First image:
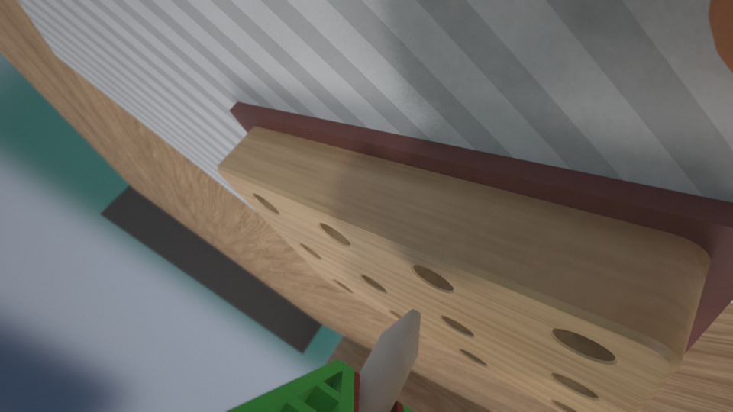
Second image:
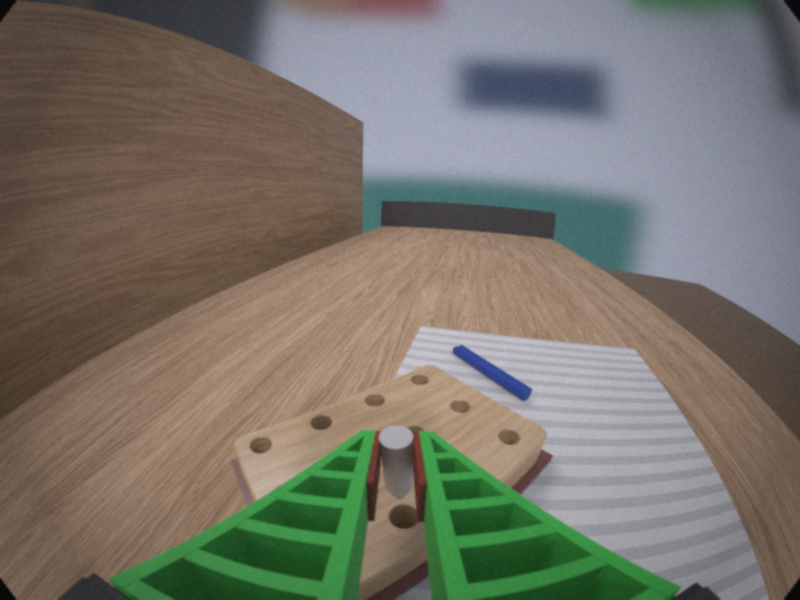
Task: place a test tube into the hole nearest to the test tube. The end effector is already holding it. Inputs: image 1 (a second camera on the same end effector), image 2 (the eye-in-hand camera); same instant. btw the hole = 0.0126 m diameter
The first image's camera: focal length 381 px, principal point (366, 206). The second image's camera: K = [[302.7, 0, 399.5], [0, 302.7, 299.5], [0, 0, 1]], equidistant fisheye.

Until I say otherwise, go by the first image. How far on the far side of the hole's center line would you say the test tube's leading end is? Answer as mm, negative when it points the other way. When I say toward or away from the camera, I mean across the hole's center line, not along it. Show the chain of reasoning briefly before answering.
The first image: tip at (416, 311), hole at (431, 279)
The second image: tip at (399, 497), hole at (403, 516)
Let g be the gap along the axis, d the offset away from the first image's camera, and s the offset to the right in the first image
s ≈ 0.8 mm
In the first image it looks 10.0 mm out along the axis: 0.96 g + 0.28 d = 10.0
In the second image it looks 8.3 mm out along the axis: 0.49 g + 0.83 d - 0.27 s = 8.3
Solving: g = 9.0 mm, d = 5.0 mm
=> 5.0
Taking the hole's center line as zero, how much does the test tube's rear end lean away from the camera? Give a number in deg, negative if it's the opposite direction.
1
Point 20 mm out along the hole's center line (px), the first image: (394, 343)
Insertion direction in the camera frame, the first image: [0.54, -0.77, 0.34]
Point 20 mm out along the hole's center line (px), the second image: (405, 492)
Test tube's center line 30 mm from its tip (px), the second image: (396, 452)
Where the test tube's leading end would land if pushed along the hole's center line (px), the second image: (399, 507)
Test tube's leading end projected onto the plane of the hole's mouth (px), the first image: (431, 284)
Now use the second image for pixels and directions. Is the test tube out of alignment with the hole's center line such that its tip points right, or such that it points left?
Right
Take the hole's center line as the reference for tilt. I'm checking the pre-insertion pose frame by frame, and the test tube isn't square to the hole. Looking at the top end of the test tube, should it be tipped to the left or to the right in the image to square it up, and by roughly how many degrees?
To the right, about 3°
